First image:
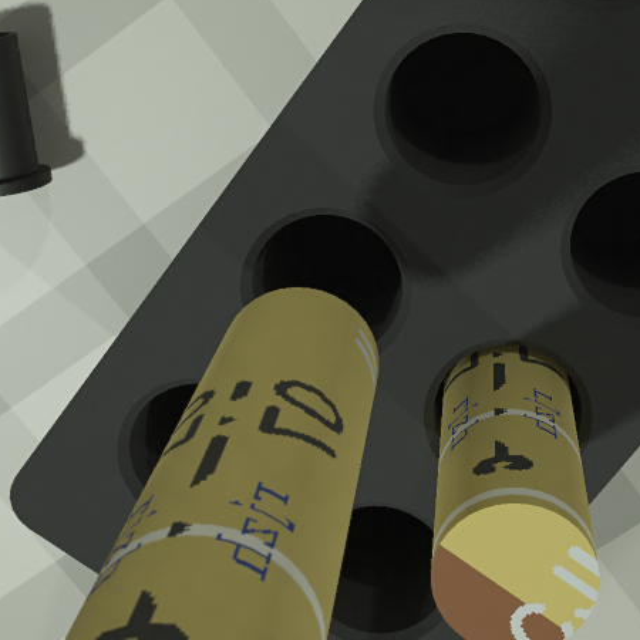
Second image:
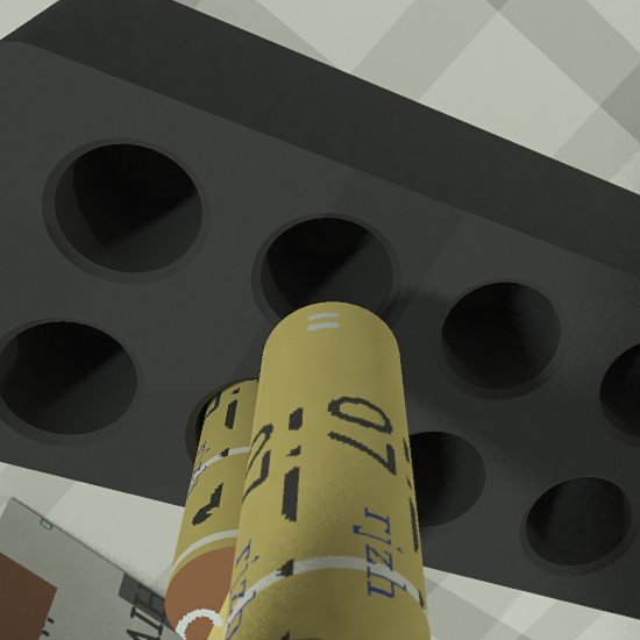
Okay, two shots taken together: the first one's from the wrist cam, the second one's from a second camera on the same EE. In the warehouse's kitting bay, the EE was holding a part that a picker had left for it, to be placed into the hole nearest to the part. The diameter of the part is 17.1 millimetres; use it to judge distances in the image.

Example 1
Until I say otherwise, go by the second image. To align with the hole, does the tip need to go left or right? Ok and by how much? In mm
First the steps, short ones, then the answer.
Tip at (332, 361), hole at (327, 281)
Gap along the axis ≈ 24.1 mm
Pushed straight in, it lands at (333, 281)
Its miss has a component of 5.6 px right
Scale that way ≈ 6.88 px/mm
Offset = 5.6 / 6.88 = 0.8 mm
Answer: 0.8 mm left
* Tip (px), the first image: (300, 362)
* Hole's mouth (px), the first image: (326, 290)
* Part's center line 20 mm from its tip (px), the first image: (269, 450)
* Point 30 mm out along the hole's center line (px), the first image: (289, 392)
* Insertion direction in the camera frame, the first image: [0.03, -0.22, 0.97]
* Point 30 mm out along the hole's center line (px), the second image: (324, 385)
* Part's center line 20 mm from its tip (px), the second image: (330, 453)
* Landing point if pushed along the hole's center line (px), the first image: (327, 284)
